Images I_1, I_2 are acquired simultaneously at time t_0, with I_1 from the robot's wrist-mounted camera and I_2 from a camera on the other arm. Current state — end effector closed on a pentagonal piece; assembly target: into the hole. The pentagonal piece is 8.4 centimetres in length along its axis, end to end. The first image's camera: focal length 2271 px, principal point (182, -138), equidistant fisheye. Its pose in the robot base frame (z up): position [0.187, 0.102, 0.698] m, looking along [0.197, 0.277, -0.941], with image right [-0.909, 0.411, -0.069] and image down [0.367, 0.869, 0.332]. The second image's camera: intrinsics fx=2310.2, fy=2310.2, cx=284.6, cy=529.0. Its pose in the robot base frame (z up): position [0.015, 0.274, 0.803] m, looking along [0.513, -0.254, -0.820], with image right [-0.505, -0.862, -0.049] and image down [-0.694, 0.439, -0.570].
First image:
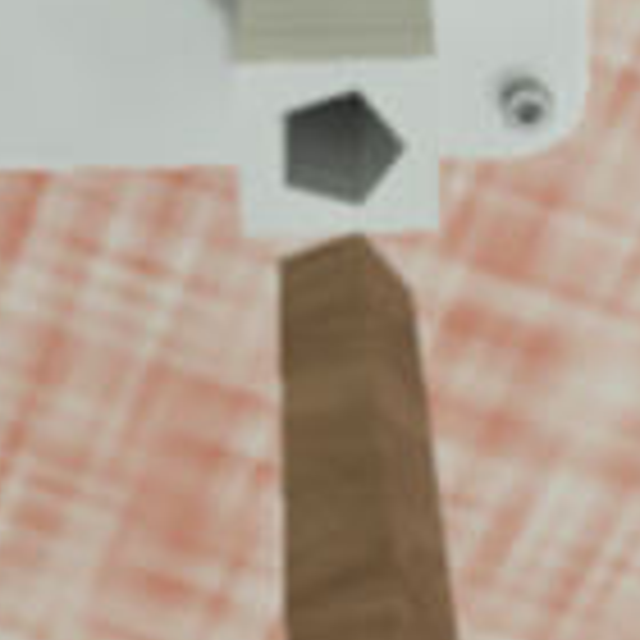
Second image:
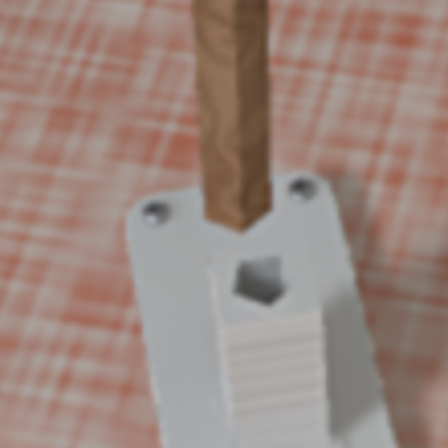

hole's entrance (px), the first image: (337, 148)
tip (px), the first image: (338, 291)
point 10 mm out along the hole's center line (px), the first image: (336, 211)
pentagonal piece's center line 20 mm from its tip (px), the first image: (349, 442)
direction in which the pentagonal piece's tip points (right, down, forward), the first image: [0.03, -0.30, 0.95]
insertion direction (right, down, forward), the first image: [0.07, -0.33, 0.94]
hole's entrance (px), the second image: (264, 280)
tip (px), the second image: (236, 208)
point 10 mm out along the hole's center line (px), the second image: (260, 234)
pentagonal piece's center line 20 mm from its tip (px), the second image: (232, 110)
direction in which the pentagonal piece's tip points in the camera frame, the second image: [0.01, 0.54, 0.84]
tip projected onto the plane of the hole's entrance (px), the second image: (243, 283)
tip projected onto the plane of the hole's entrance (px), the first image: (340, 184)
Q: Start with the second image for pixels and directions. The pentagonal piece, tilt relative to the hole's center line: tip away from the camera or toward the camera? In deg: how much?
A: 2 deg away
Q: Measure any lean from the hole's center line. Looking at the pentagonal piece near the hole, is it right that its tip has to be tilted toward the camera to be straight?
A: Yes
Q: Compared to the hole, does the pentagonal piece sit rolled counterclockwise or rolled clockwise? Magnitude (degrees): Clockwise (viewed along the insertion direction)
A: 0 deg
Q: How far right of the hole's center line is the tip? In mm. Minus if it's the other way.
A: -3.0
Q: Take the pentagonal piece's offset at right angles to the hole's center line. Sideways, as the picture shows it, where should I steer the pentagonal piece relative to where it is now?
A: Further right
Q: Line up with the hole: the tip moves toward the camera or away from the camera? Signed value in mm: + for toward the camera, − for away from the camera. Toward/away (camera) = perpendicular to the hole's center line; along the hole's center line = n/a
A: -0.4
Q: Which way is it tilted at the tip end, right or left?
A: left
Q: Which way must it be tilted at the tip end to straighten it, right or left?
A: right
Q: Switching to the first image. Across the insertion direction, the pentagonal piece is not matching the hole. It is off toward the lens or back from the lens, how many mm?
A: Back from the lens, 3.0 mm.
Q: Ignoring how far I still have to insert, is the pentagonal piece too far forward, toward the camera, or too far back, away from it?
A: It's too far back.
